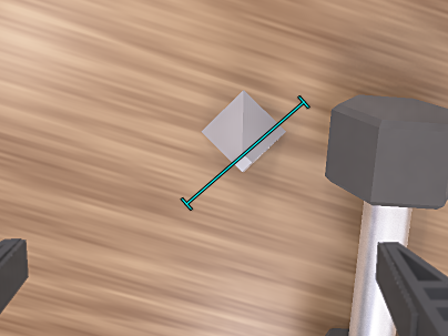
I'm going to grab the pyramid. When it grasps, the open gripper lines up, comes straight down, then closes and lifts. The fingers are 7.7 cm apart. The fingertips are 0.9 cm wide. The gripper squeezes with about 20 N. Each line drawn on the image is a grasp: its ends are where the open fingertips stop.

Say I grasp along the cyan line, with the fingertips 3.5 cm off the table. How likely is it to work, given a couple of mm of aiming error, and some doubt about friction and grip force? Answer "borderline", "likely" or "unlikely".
likely
